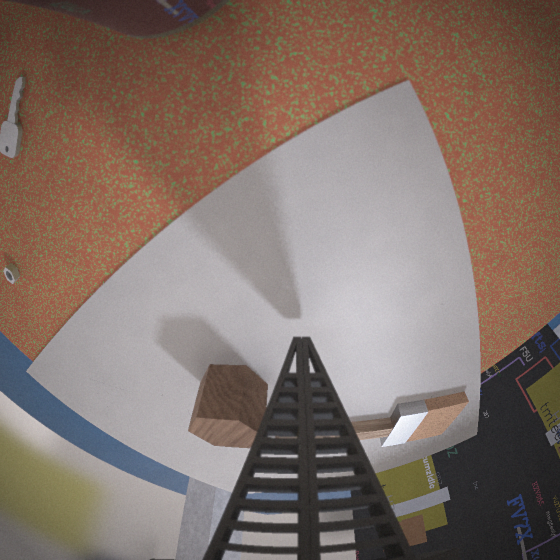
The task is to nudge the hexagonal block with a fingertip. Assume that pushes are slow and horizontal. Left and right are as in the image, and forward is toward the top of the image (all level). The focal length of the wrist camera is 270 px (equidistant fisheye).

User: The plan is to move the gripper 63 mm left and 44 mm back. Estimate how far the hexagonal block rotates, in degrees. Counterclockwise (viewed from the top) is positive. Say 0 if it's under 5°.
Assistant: 30

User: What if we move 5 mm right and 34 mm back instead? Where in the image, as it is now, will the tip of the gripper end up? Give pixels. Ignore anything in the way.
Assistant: (306, 378)
